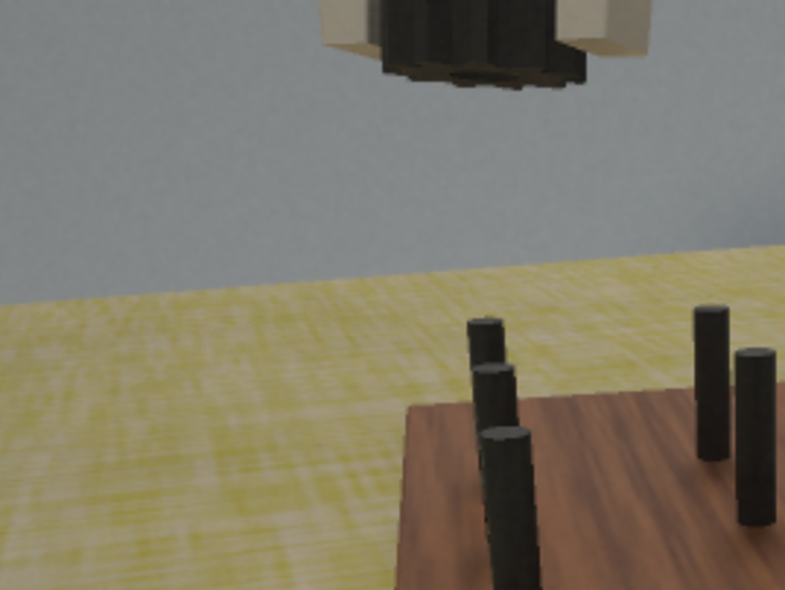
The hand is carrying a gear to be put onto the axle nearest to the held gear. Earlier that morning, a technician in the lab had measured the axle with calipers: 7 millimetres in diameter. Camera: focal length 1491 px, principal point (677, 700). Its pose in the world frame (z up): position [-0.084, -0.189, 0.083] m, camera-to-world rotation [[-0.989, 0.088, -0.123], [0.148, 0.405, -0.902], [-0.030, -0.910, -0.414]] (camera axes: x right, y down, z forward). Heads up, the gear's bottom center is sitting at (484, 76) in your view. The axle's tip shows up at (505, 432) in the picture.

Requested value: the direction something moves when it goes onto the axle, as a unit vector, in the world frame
[0.00, 0.00, -1.00]

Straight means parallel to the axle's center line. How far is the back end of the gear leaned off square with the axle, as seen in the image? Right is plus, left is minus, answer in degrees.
5°

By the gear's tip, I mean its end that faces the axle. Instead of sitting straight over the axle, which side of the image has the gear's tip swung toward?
Left

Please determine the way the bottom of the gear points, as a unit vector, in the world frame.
[0.09, 0.14, -0.99]

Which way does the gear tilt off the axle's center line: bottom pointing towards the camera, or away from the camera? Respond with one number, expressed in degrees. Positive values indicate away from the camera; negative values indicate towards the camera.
-8

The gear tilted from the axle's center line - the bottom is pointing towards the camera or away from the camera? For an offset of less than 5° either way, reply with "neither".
Towards

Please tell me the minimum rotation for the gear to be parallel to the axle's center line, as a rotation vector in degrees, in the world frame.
[-8, 5, 0]

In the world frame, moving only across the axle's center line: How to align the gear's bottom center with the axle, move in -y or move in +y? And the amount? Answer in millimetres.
+y, 2.1 mm
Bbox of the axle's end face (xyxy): [479, 426, 530, 438]
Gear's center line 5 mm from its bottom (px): (484, 33)
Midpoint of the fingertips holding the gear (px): (484, 49)
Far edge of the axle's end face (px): (504, 426)
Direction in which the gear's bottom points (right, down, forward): [-0.04, 0.96, 0.27]
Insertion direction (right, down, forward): [0.03, 0.91, 0.41]
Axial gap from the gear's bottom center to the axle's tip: 44.8 mm
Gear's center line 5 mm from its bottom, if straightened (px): (480, 32)
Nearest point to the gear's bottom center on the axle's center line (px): (477, 77)
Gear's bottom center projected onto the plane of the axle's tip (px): (511, 428)
